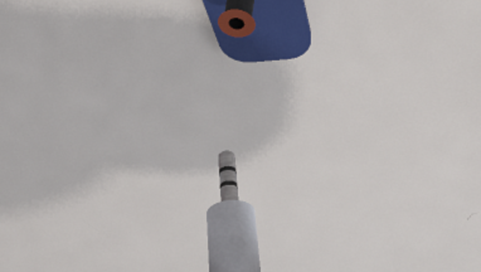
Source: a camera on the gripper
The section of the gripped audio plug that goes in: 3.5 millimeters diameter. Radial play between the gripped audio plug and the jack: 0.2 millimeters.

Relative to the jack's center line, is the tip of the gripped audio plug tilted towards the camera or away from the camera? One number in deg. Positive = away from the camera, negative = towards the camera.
1
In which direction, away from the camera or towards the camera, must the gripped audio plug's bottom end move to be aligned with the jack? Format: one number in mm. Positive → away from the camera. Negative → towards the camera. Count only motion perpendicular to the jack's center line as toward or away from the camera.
-2.1
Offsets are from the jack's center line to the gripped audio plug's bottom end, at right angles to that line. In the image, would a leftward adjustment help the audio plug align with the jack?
Yes
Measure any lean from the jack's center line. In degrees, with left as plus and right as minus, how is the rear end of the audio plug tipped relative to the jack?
-11°
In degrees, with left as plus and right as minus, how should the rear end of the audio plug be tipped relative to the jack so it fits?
+11°
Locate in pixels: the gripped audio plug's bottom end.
(226, 153)
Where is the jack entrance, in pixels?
(236, 23)
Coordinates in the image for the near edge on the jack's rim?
(237, 17)
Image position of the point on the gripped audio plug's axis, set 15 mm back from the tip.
(230, 217)
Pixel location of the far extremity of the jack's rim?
(235, 29)
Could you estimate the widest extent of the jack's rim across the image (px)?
16
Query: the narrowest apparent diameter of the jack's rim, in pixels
12
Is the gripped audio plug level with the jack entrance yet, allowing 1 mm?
No
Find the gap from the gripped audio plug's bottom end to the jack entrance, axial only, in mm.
36.2
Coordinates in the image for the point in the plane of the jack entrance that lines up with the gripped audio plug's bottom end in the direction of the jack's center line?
(245, 31)
